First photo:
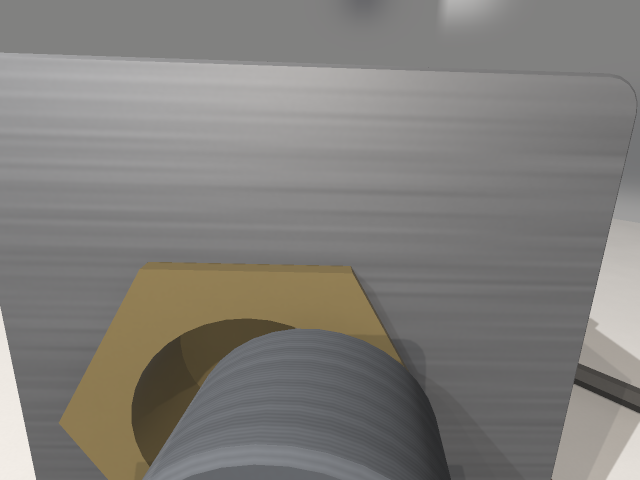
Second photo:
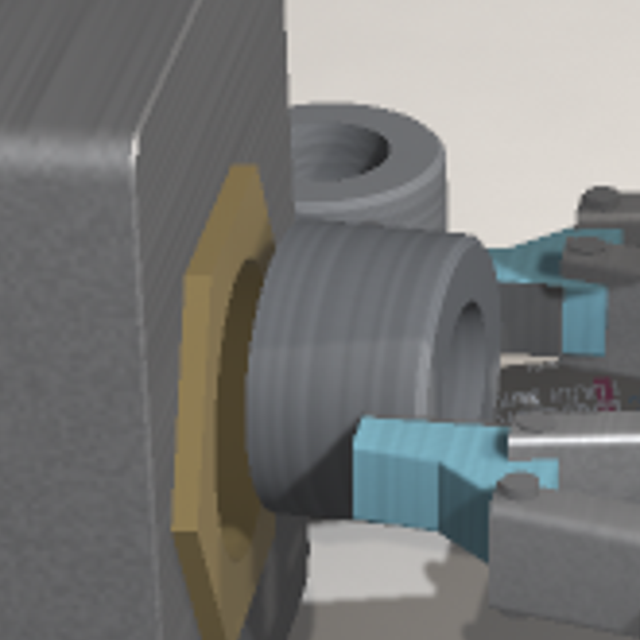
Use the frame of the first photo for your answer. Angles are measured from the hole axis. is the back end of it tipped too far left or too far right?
left
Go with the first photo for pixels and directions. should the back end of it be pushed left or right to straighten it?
right
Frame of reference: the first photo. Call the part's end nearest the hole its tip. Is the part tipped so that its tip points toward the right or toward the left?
Its tip points toward the right.
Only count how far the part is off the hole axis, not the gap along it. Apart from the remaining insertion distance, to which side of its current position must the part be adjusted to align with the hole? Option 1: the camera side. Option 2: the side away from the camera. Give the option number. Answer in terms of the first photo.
2
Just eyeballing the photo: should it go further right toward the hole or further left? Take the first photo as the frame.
It should go further left.
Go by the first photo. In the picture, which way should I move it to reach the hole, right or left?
left
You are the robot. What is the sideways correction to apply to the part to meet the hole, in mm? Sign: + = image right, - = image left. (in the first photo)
-9.8 mm
